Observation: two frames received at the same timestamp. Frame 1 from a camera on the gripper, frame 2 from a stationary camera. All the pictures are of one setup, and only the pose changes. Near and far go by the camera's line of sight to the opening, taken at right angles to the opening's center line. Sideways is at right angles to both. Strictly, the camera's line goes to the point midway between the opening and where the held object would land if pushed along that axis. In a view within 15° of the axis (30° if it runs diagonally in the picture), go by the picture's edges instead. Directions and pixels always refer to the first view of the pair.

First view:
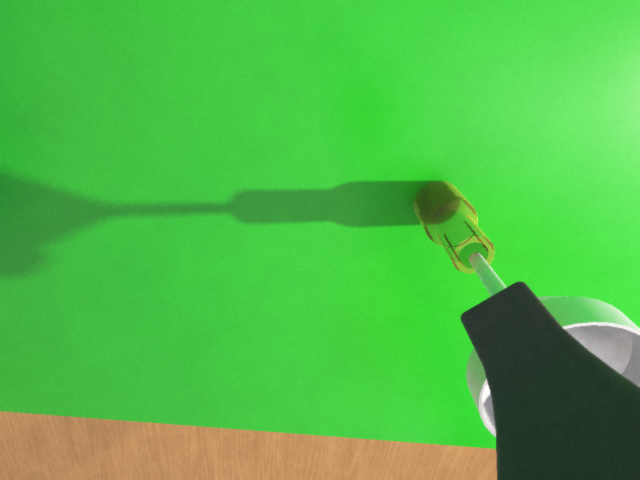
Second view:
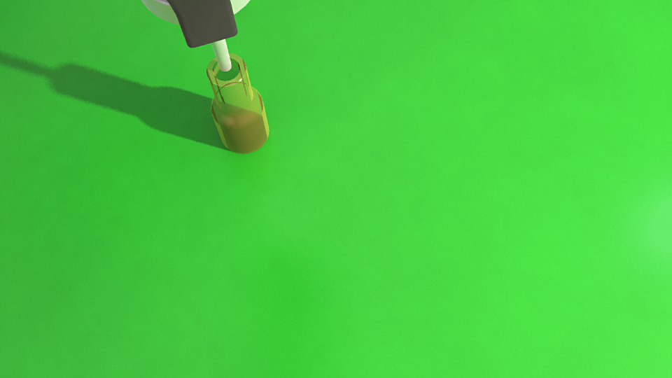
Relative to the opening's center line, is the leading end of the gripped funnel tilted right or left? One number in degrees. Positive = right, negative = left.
0

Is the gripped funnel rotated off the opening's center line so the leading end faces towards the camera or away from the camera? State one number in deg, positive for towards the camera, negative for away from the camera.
0

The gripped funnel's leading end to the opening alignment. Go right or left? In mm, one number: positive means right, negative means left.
0.0

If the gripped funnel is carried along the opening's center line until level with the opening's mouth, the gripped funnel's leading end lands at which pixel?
(473, 255)

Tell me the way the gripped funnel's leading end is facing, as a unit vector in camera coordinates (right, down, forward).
[0.00, -0.45, 0.89]

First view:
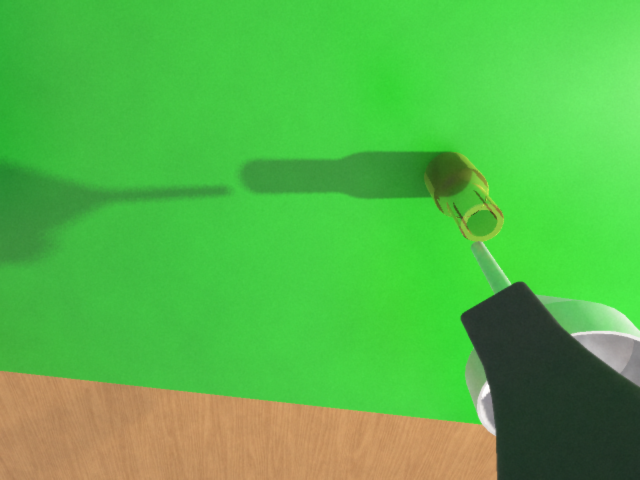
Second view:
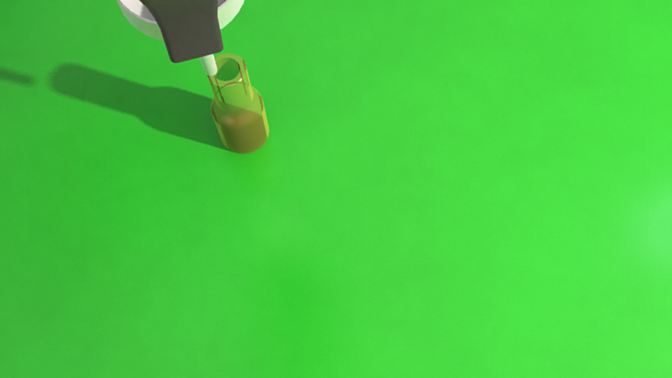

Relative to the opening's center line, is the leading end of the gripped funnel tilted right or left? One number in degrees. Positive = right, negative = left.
0

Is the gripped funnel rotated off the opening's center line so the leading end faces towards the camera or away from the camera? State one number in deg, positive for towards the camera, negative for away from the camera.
4

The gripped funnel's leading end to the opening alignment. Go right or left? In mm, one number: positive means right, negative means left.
6.2

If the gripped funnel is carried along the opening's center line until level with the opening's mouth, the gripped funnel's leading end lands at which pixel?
(472, 238)

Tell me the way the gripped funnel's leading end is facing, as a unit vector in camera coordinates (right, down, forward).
[0.00, -0.53, 0.85]

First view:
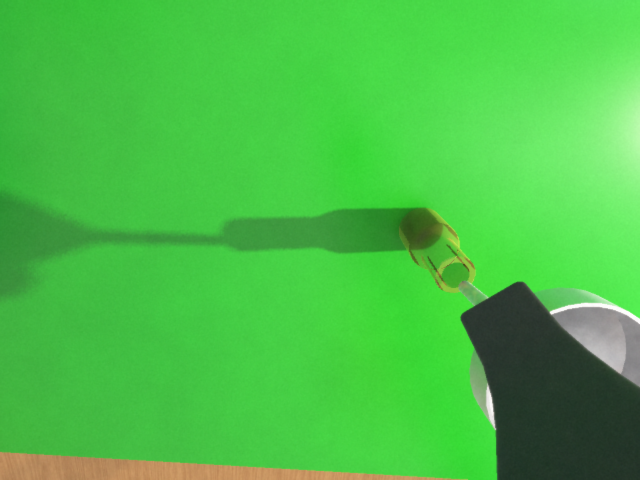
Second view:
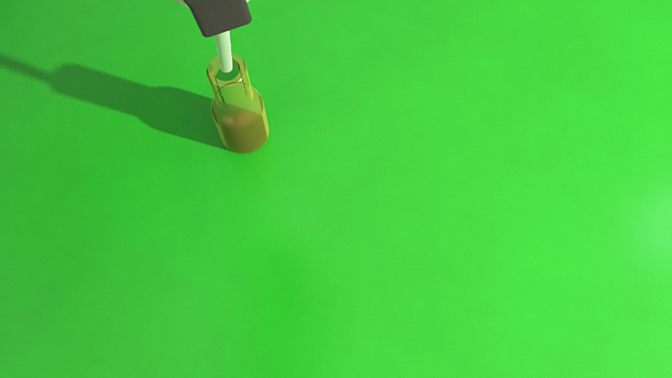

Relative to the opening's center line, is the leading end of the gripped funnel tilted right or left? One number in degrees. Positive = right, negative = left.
-6

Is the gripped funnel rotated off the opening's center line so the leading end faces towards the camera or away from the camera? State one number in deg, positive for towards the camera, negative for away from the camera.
-4

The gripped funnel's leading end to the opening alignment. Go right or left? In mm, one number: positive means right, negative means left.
-0.2

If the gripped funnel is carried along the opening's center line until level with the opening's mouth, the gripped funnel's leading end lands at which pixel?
(459, 280)

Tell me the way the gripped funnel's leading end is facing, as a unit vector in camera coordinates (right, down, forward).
[-0.05, -0.25, 0.97]

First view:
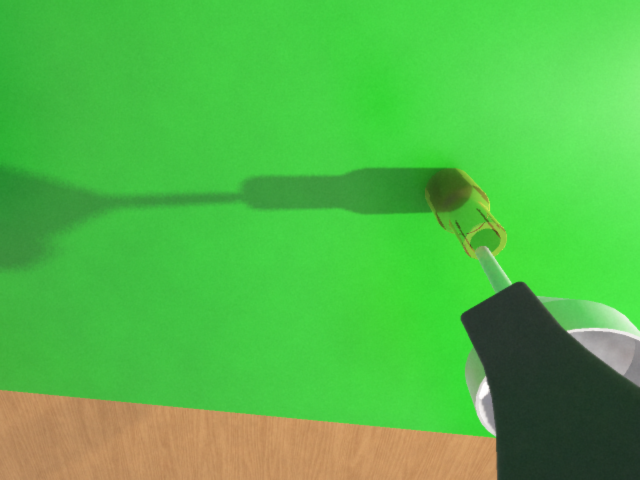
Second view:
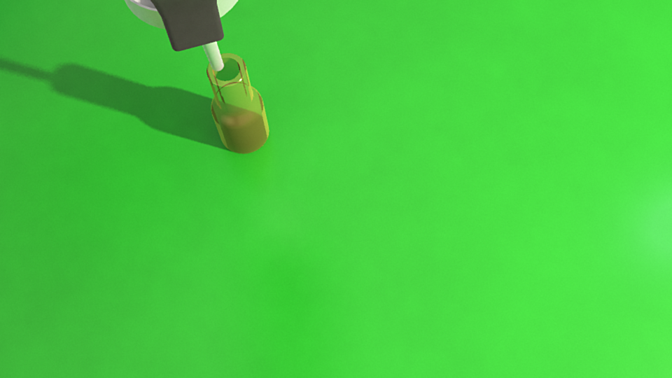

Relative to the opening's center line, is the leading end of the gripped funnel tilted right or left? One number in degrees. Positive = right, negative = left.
2

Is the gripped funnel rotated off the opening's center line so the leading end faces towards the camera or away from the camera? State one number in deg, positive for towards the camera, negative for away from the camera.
1

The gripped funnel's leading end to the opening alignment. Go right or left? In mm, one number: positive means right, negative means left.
3.2

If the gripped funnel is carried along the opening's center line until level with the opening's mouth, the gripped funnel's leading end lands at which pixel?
(478, 246)

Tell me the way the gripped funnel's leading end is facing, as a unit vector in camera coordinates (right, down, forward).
[0.04, -0.50, 0.87]

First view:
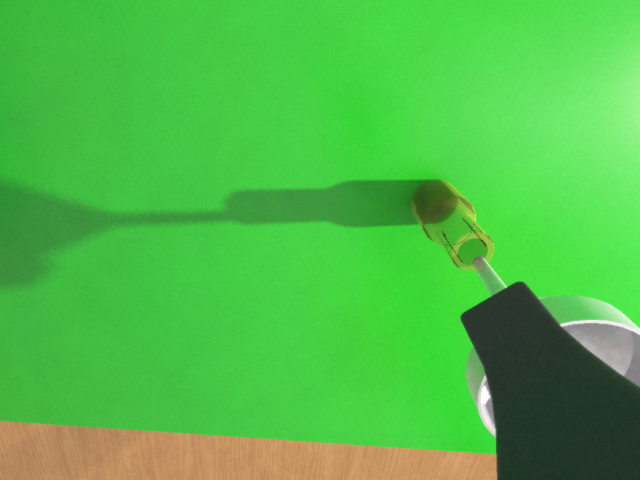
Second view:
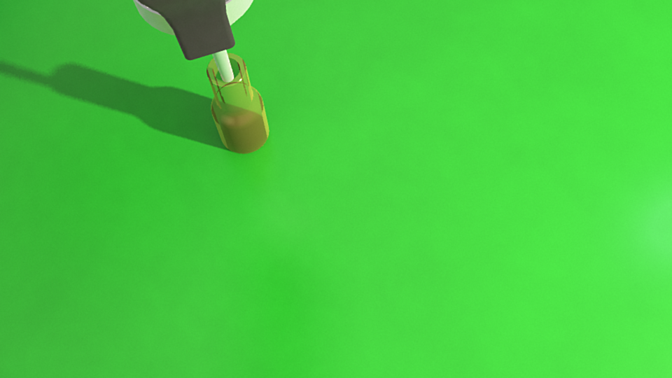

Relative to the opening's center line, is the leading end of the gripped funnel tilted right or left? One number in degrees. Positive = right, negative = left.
2

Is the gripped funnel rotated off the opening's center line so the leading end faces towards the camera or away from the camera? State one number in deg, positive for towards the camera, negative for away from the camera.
-2

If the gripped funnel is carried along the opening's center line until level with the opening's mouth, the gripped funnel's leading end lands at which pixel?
(477, 260)

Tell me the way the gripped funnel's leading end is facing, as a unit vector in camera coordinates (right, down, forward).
[0.03, -0.42, 0.90]
